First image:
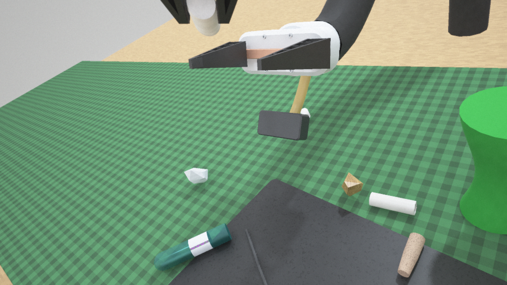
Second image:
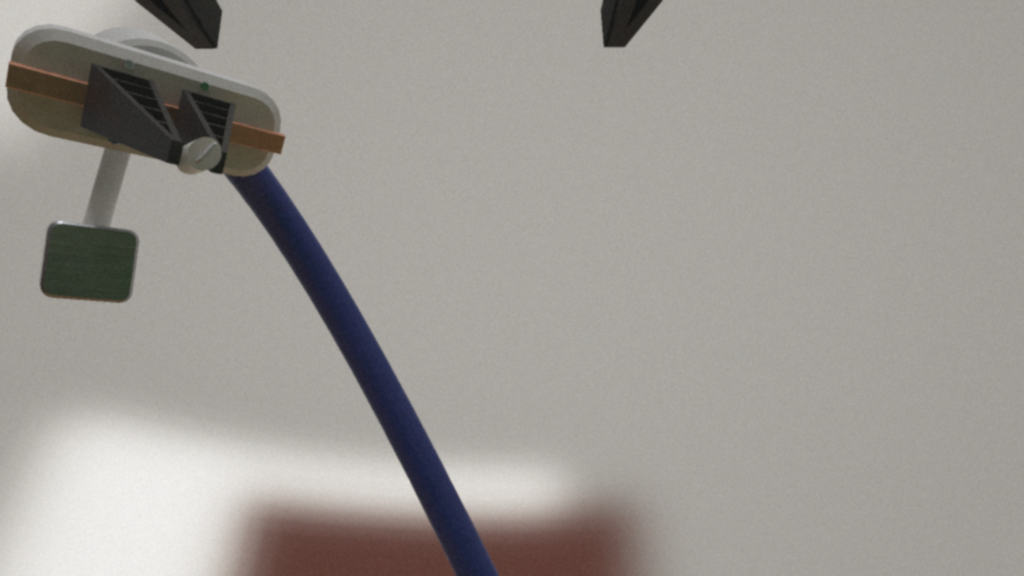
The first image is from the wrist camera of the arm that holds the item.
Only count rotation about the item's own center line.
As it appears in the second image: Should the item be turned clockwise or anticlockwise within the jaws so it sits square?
Anticlockwise
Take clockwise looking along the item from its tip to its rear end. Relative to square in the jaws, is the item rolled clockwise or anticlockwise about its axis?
Clockwise
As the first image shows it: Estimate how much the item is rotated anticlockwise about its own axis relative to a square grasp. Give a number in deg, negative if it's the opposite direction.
31
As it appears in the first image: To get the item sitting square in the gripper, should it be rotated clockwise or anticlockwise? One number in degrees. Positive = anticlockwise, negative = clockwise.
-31
